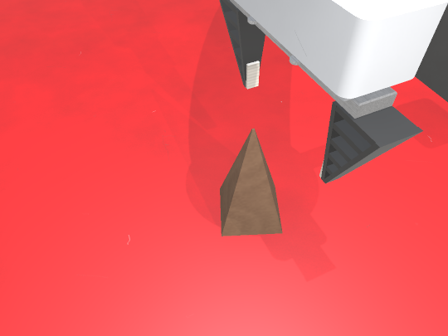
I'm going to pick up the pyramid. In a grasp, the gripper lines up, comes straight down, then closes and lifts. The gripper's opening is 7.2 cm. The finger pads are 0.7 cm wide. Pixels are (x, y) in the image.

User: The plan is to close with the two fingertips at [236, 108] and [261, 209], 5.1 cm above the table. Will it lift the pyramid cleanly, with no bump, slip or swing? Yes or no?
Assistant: Yes
